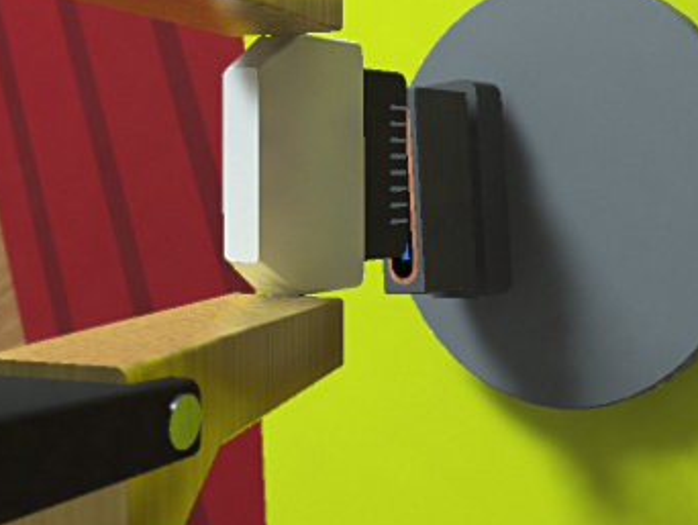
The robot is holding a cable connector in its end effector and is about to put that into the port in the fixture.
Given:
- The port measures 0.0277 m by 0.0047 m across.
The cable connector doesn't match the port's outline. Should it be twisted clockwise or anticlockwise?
anticlockwise
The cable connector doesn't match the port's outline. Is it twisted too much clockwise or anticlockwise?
clockwise
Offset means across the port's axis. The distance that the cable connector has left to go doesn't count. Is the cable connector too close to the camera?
Yes.
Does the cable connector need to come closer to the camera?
No.
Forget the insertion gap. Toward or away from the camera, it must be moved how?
Away from the camera
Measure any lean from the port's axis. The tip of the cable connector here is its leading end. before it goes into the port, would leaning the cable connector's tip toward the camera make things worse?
no
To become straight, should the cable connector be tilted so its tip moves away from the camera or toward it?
It should be tilted so its tip moves toward the camera.
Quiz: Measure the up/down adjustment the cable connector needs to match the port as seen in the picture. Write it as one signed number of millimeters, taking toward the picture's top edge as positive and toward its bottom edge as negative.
-4 mm
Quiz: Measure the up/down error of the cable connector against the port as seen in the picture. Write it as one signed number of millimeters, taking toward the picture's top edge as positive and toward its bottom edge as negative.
+4 mm
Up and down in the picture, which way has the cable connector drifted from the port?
Up
